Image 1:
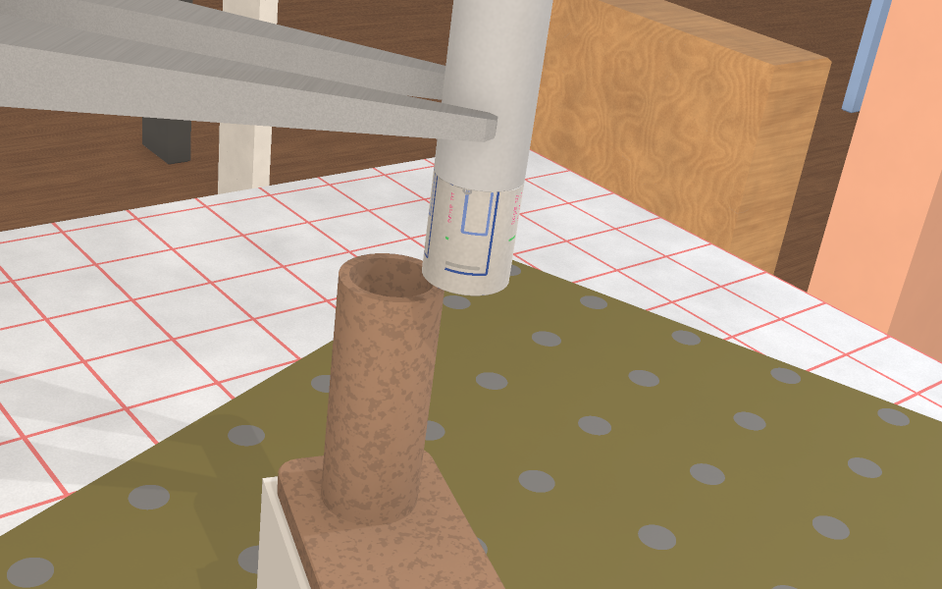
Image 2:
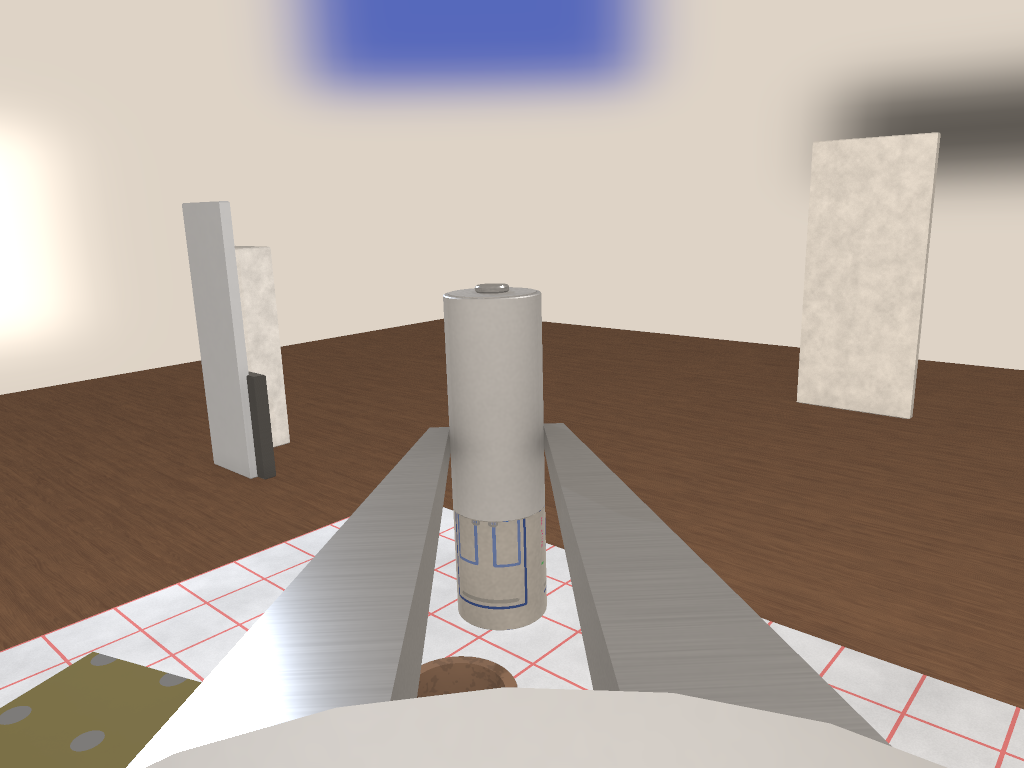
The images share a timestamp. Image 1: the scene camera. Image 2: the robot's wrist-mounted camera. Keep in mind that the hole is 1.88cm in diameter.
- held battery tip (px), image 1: (465, 276)
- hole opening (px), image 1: (392, 276)
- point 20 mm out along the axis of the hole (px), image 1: (401, 192)
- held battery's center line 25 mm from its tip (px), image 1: (480, 164)
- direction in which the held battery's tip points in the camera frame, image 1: [-0.12, 0.88, 0.46]
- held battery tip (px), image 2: (502, 607)
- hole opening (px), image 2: (455, 692)
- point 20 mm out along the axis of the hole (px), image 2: (450, 595)
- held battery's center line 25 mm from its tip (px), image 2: (498, 493)
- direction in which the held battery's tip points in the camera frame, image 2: [0.03, 0.97, 0.23]
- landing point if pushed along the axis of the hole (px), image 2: (503, 640)
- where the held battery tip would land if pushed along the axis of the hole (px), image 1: (460, 308)
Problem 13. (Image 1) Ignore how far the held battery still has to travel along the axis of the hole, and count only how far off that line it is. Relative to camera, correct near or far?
Far
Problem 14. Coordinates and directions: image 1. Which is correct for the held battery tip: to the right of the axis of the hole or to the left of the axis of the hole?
right
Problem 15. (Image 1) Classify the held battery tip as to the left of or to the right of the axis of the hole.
right
